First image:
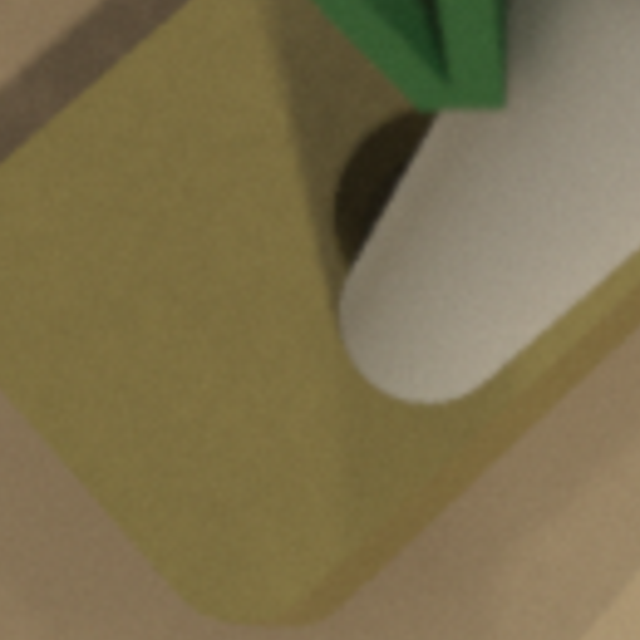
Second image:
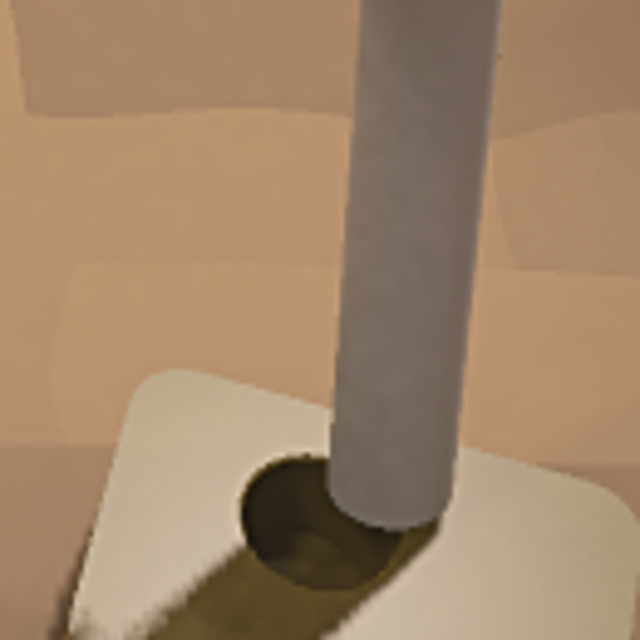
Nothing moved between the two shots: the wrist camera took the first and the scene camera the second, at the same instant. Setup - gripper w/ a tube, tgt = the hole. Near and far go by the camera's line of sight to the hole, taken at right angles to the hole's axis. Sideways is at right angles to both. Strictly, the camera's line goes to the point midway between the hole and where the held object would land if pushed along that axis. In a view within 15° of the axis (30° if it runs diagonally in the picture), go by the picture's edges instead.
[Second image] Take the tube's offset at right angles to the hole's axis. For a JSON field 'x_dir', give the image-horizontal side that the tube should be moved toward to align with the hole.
left
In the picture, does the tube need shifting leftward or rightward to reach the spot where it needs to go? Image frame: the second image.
It needs shifting leftward.
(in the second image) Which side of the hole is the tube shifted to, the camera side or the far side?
The far side, 6.8 mm.
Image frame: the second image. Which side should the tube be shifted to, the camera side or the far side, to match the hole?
The camera side, 6.8 mm.
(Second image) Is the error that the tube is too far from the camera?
Yes
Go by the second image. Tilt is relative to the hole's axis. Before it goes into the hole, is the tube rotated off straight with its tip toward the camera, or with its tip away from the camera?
It's rotated with its tip toward the camera.
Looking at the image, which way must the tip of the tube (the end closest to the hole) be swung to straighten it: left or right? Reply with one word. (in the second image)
left
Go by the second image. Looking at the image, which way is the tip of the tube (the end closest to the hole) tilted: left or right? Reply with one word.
right
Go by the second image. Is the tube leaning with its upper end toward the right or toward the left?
Its upper end is leaning toward the left.
